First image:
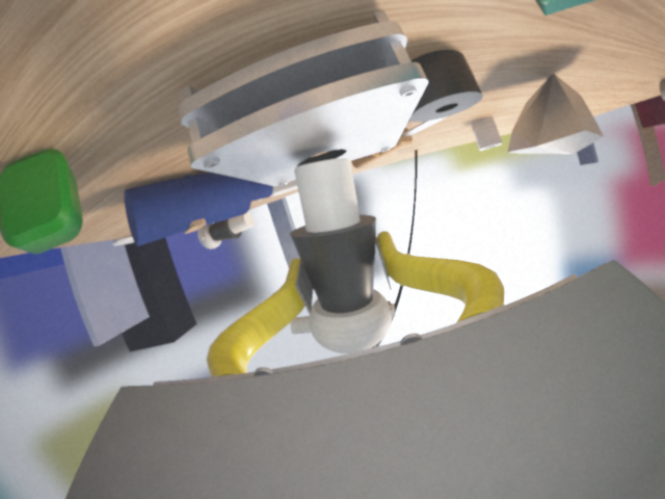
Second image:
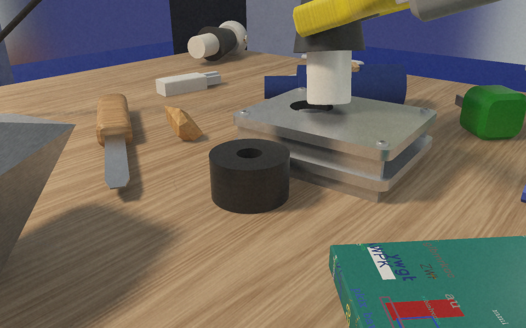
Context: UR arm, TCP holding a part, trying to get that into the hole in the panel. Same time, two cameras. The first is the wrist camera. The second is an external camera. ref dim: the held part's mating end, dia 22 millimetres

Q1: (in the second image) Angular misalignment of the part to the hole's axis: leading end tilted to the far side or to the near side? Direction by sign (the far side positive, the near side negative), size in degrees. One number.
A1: -11

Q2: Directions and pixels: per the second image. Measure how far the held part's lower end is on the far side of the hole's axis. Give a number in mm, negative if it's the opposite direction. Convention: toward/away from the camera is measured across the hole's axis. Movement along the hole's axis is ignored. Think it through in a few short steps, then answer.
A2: The second image: leading end at (328, 102), hole at (311, 106)
The first image: leading end at (321, 162), hole at (322, 158)
Let g be the gap along the axis, d the offset away from the second image's camera, and s the offset to the right in the second image
s ≈ 8.7 mm
In the second image it looks 1.9 mm out along the axis: 0.96 g + 0.29 d - 0.01 s = 1.9
In the first image it looks -0.7 mm across the axis (right is positive): -0.84 d - 0.55 s = -0.7
Solving: g = 3.5 mm, d = -4.9 mm
Final answer: -4.9

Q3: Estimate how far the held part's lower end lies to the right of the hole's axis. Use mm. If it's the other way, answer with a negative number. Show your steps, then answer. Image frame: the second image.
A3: Leading end at (328, 102), hole at (311, 106)
Gap along the axis ≈ 3.5 mm
Pushed straight in, it lands at (328, 109)
Its miss has a component of 17.1 px right
Scale that way ≈ 1.96 px/mm
Offset = 17.1 / 1.96 = 8.7 mm
Final answer: 8.7
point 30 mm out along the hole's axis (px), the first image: (343, 225)
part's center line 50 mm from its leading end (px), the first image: (343, 281)
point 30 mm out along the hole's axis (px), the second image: (313, 47)
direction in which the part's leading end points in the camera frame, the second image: [0.03, 0.97, 0.23]
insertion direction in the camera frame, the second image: [0.01, 0.91, 0.42]
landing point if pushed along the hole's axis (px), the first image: (318, 154)
